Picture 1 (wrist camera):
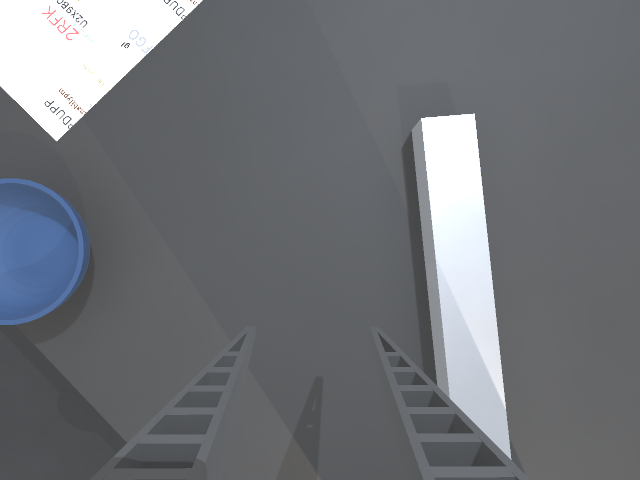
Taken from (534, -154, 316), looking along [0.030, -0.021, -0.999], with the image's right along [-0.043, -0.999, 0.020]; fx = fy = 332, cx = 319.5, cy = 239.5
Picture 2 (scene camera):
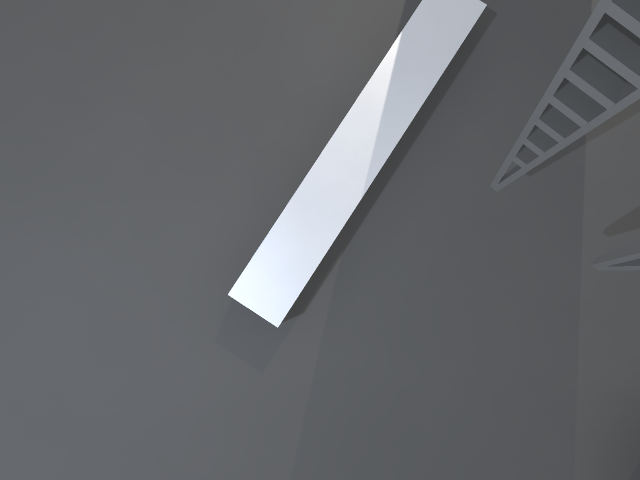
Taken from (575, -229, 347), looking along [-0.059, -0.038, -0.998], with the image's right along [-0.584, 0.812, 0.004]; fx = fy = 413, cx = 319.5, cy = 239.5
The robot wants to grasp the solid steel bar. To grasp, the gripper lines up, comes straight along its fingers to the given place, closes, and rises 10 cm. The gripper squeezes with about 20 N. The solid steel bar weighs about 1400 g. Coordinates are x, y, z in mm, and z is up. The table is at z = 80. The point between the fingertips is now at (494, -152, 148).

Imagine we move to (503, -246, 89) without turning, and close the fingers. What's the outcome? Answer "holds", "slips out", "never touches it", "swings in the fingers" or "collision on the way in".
holds

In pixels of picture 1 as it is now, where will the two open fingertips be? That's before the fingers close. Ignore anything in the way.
(408, 289) and (490, 289)

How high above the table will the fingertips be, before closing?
9 mm
